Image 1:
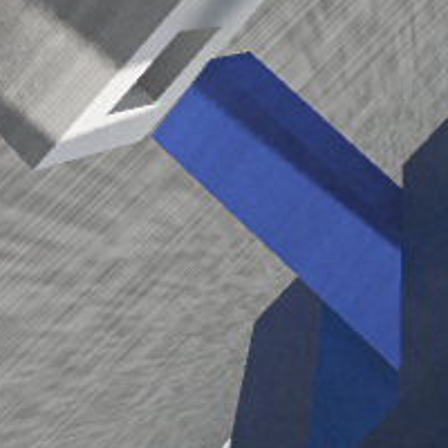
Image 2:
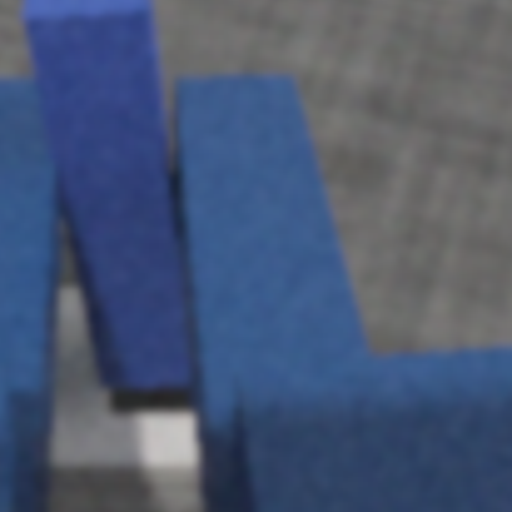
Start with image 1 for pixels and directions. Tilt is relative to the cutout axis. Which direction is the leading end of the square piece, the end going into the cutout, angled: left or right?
left
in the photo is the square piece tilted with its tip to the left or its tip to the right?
left
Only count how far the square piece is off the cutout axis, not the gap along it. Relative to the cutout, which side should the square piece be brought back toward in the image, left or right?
Left
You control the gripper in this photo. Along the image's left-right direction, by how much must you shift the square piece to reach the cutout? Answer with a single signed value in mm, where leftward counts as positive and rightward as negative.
+0.7 mm
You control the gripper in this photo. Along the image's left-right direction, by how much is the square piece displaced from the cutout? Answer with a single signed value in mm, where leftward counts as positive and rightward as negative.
-0.7 mm
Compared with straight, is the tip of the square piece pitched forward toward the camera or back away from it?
The tip is pitched back away from the camera.
